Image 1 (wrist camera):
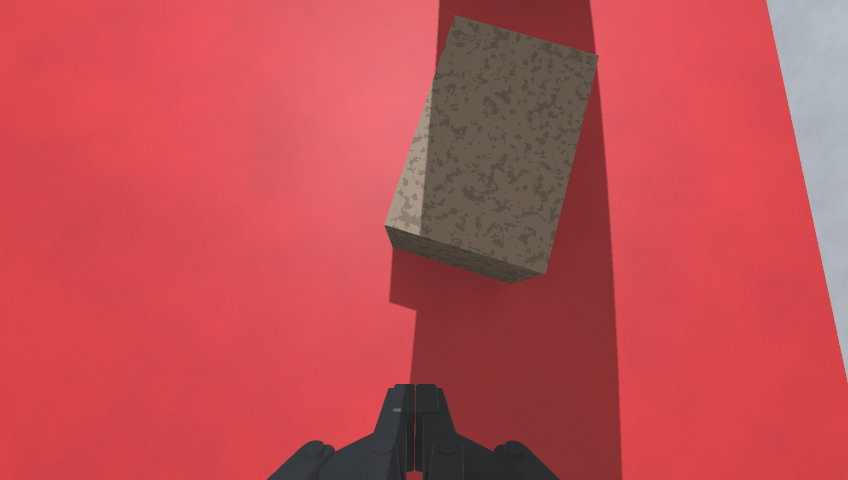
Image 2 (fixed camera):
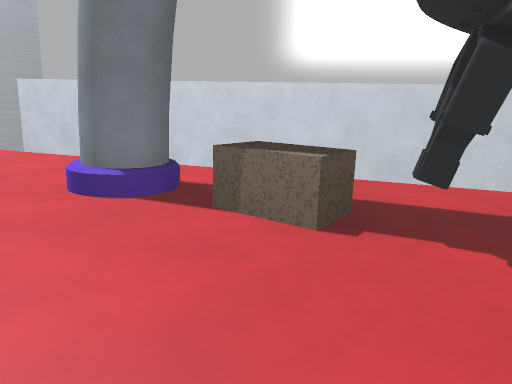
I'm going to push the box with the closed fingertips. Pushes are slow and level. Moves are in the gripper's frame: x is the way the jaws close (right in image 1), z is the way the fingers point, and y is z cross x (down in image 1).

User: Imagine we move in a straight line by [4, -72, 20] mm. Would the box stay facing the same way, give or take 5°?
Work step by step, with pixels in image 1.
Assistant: The push goes from [415, 411] to [427, 183].
In image 1, it goes mostly up.
The center of mass is at [485, 161]. Projected to the push's height, it's at [490, 149].
The push's line passes left of the center of mass.
Pushing up, left of the center of mass, turns it clockwise.
Answer: No.

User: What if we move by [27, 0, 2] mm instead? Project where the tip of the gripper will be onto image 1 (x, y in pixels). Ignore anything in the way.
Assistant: [500, 408]

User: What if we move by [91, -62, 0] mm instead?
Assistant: [720, 215]
